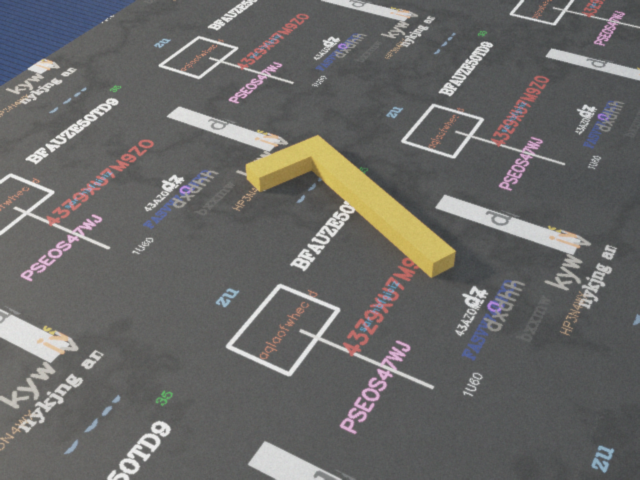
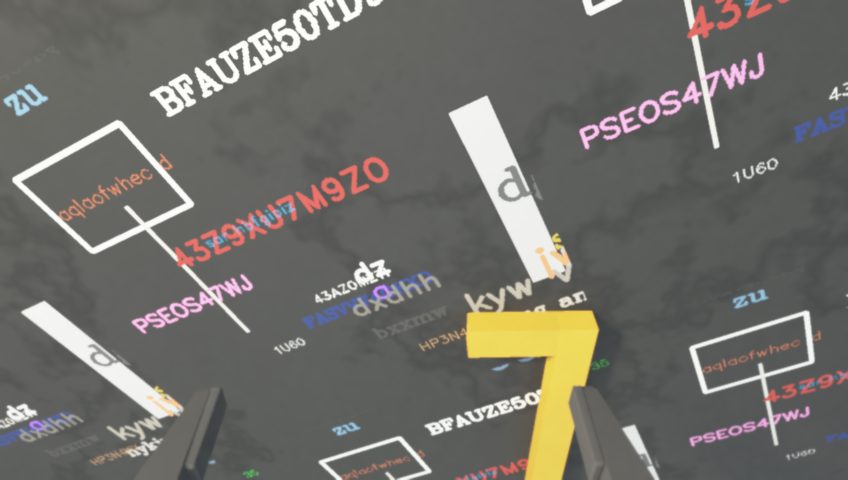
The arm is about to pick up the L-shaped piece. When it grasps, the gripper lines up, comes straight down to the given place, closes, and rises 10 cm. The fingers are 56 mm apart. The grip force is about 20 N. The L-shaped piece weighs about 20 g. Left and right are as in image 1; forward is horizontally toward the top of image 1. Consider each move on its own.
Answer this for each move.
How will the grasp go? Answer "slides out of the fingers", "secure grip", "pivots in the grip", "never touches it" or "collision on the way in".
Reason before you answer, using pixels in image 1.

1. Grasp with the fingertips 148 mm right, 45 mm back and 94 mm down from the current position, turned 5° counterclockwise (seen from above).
Open fingertips: (359, 177) and (433, 140)
Their height above the table: 7 mm
Way in: a finger hits the L-shaped piece at (360, 175).
Answer: collision on the way in

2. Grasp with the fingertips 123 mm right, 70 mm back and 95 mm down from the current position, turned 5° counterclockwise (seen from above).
Open fingertips: (314, 208) and (393, 168)
Their height above the table: 6 mm
Way in: clear.
The fingers overlap it by 4 mm from their tips.
Width at the pads: 14 mm
Once gripped, the pads press on it head-on.
Weight: about 20 g
Center of mass: (349, 193), 6 mm horizontally from the middle of where it's gripped
The pads can hold that.
Answer: secure grip

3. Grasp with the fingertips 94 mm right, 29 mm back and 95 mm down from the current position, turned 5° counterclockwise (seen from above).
Open fingertips: (263, 163) and (340, 127)
Their height above the table: 6 mm
Way in: a finger hits the L-shaped piece at (263, 159).
Answer: collision on the way in

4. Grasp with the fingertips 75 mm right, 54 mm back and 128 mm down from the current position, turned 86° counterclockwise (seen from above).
Open fingertips: (250, 189) and (293, 242)
Their height above the table: -27 mm
Way in: a finger hits the table at (243, 153).
Answer: collision on the way in

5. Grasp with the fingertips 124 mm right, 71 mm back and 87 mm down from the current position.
Open fingertips: (313, 195) and (398, 159)
Their height above the table: 14 mm
Way in: clear.
Between the pads: nothing. They close 4 mm short of it.
Answer: never touches it

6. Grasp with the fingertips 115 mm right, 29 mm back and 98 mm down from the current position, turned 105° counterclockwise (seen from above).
Open fingertips: (303, 130) and (376, 167)
Their height above the table: 3 mm
Way in: clear.
Between the pads: nothing. They close 4 mm to the side of it.
Answer: never touches it
